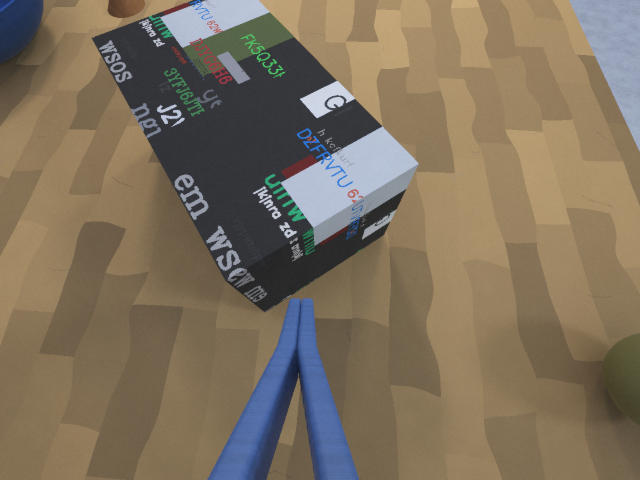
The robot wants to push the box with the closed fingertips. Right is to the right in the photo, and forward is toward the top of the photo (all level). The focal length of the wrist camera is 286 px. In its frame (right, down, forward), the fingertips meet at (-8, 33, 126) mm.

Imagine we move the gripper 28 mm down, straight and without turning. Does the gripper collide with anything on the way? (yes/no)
no

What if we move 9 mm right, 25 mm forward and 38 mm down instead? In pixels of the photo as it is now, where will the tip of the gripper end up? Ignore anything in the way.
(322, 281)

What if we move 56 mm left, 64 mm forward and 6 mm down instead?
(203, 196)
